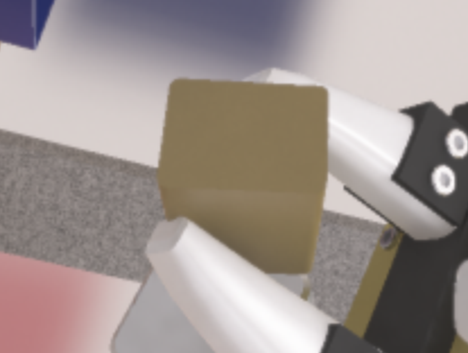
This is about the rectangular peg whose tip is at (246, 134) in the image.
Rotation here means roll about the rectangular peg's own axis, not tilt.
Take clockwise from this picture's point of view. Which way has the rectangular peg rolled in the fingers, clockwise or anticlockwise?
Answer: Anticlockwise
